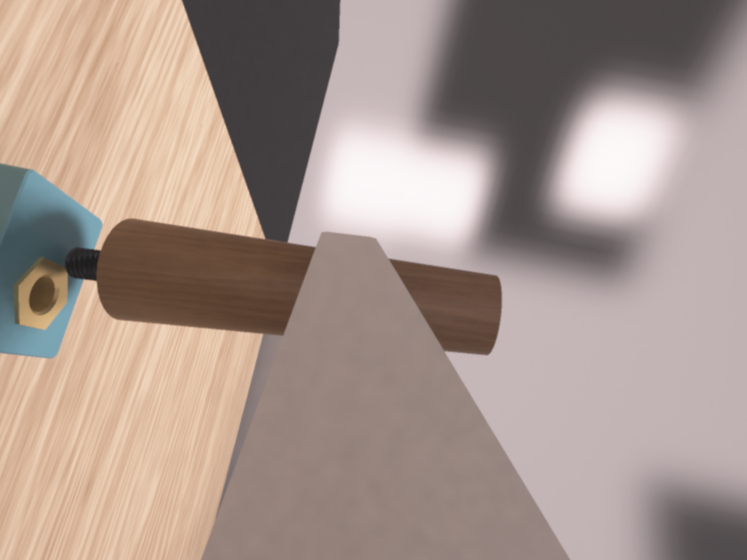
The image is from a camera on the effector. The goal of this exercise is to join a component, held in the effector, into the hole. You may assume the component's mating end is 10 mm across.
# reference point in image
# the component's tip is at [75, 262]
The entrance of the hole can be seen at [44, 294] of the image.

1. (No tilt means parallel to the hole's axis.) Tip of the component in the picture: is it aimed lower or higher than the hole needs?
lower
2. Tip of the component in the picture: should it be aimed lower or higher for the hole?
higher
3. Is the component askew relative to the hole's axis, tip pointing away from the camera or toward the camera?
away
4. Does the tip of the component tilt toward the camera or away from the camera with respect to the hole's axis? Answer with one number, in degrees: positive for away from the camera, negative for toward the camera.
4
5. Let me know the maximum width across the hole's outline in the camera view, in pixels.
37
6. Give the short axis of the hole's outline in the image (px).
24
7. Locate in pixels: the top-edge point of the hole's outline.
[50, 277]
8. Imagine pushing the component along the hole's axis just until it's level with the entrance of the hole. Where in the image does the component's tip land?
[69, 261]
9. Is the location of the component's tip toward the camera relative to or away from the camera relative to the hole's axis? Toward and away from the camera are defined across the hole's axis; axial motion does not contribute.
away
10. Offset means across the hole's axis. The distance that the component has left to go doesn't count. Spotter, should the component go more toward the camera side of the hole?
Yes
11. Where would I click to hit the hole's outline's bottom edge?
[39, 312]
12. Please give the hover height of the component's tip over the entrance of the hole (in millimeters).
2
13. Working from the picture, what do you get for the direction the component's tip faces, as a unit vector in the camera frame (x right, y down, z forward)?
[-0.99, -0.12, 0.11]
